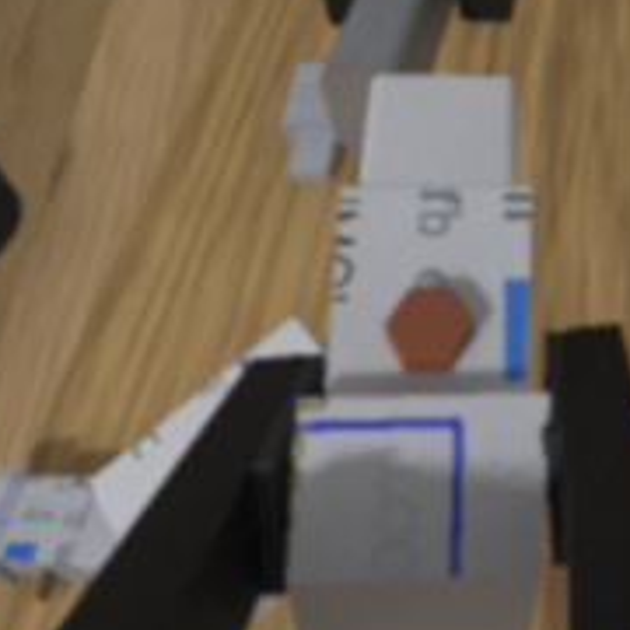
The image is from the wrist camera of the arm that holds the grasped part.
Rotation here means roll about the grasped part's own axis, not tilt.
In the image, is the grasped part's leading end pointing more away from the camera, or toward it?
away
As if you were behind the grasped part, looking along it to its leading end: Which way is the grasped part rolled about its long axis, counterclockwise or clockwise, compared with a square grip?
clockwise
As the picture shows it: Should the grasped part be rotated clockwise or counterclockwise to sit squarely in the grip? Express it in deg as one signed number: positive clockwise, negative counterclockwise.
-8
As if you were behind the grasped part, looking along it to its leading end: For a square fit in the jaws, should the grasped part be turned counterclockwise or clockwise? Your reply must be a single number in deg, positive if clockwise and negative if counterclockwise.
-8
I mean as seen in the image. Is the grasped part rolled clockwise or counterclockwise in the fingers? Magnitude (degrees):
8° clockwise
